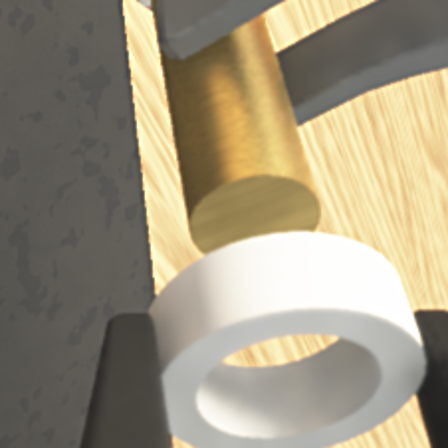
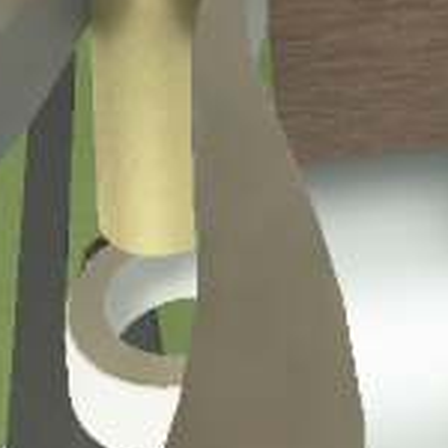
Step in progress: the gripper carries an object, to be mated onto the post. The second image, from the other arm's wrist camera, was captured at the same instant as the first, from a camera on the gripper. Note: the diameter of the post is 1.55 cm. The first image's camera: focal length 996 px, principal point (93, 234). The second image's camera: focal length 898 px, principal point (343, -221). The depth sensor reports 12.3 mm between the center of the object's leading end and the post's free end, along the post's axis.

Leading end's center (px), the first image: (272, 316)
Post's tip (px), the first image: (254, 222)
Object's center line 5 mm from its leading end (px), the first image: (280, 353)
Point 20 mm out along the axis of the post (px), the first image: (287, 363)
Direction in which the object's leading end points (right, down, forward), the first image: [-0.06, -0.74, 0.67]
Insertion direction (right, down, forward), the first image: [-0.06, -0.74, 0.67]
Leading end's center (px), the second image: (184, 290)
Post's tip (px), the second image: (166, 208)
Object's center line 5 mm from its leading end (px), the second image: (185, 324)
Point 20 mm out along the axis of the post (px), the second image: (169, 351)
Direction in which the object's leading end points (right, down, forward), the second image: [0.01, -0.98, -0.21]
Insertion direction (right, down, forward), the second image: [0.02, -0.98, -0.21]
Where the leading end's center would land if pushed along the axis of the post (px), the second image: (183, 201)
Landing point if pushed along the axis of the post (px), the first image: (253, 234)

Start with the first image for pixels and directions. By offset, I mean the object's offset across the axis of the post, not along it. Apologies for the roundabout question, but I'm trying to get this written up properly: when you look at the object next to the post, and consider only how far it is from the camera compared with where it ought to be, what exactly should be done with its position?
Move it closer to the camera

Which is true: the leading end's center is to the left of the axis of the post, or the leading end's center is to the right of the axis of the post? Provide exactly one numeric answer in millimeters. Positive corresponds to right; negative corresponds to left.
0

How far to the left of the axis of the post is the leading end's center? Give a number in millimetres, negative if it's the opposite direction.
0
